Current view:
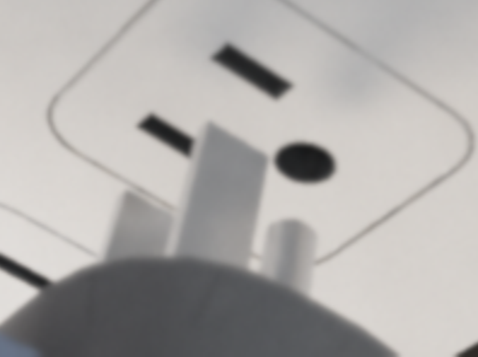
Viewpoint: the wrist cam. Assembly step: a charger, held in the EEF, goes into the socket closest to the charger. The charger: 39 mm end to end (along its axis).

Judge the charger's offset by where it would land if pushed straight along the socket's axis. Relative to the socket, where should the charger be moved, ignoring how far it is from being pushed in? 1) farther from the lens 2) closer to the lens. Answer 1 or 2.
1
